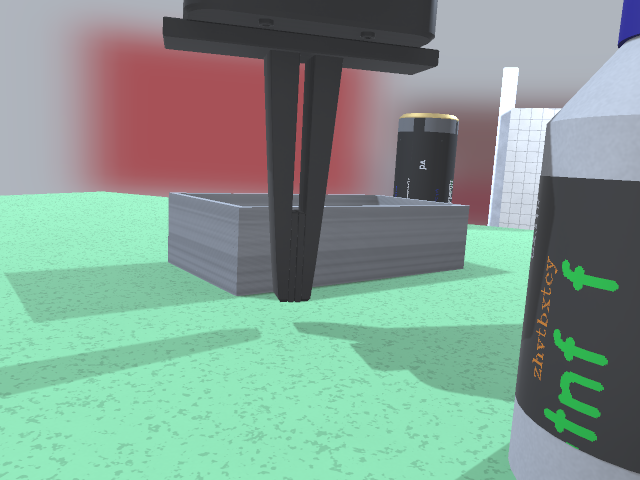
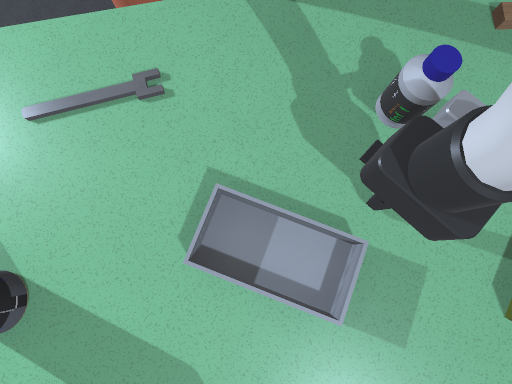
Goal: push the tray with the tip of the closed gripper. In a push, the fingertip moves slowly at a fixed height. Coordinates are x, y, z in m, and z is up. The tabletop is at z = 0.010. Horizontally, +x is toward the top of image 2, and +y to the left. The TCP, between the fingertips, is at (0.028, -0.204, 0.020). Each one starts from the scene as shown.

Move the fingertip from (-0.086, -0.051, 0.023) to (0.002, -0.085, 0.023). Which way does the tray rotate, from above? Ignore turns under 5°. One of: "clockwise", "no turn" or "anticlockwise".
clockwise

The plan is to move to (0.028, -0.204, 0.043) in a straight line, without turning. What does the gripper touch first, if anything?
Nothing

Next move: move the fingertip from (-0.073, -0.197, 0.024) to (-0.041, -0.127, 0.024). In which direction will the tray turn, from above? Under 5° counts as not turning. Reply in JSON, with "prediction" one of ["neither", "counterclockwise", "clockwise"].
{"prediction": "neither"}

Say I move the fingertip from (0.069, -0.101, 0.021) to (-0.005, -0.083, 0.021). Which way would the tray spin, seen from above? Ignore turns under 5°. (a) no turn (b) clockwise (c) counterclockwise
c

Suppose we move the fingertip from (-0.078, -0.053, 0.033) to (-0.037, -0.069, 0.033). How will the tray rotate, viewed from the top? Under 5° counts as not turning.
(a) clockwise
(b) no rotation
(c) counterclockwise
a

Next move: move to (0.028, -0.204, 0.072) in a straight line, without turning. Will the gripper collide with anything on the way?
No

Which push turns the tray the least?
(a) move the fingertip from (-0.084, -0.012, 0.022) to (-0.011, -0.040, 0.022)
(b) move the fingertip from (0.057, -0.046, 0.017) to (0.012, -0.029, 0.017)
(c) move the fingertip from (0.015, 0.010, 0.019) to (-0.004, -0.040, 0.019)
(c)

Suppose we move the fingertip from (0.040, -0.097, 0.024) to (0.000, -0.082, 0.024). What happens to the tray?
It slides, and turns counterclockwise by about 15° (seen from above).

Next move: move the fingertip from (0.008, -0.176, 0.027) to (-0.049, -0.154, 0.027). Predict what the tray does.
It slides, and turns clockwise by about 25° (seen from above).

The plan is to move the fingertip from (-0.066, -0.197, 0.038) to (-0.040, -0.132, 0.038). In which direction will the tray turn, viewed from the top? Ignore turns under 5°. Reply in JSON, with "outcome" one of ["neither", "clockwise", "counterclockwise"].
{"outcome": "neither"}

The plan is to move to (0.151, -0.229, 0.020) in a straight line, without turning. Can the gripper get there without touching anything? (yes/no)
no

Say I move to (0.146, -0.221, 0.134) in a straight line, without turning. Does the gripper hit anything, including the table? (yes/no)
no
